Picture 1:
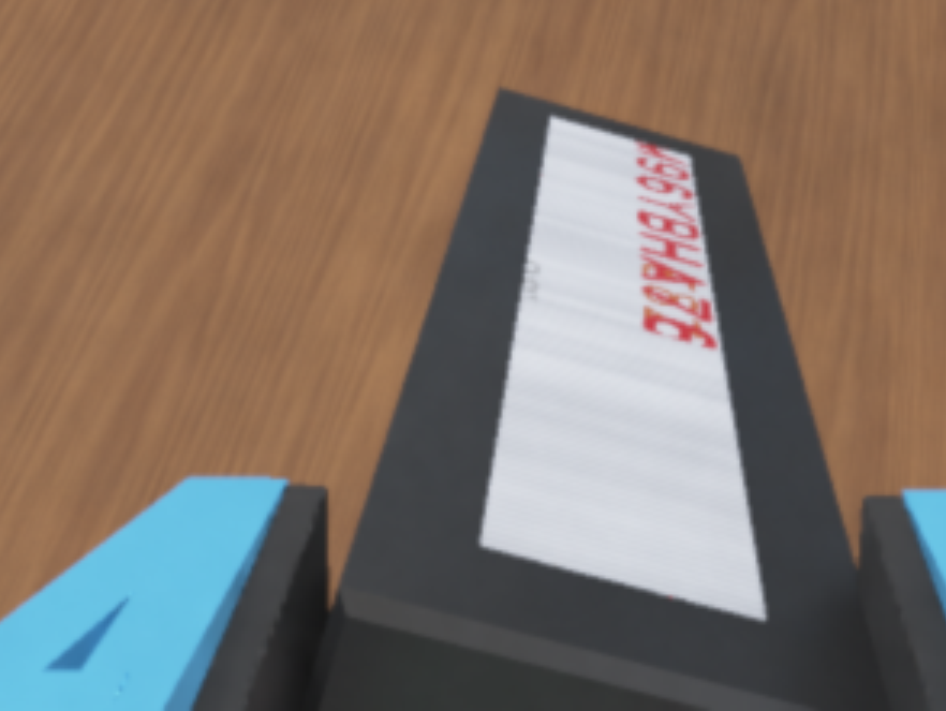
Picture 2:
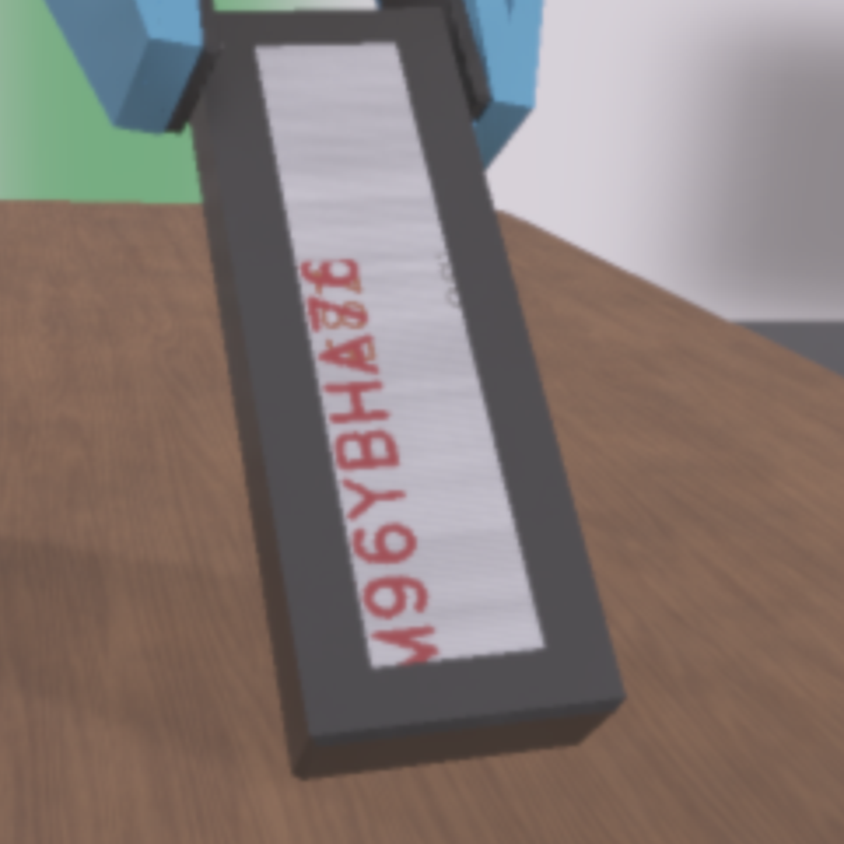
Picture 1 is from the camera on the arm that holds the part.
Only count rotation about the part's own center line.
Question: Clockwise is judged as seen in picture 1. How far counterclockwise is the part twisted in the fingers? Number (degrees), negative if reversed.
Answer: -15
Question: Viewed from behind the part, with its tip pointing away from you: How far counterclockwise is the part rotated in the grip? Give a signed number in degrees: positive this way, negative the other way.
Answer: -15
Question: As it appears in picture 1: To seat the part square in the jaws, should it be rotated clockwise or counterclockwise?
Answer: Counterclockwise
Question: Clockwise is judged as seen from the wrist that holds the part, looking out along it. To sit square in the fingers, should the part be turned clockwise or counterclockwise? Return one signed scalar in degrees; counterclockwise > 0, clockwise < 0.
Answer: +15
